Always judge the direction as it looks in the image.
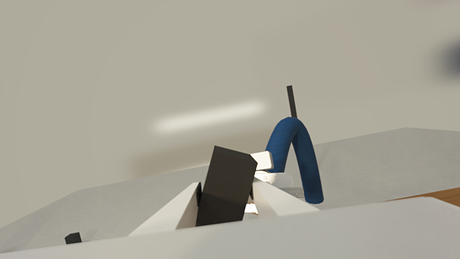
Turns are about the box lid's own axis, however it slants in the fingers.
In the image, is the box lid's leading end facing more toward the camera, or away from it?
Away
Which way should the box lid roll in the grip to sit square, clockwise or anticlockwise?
Anticlockwise
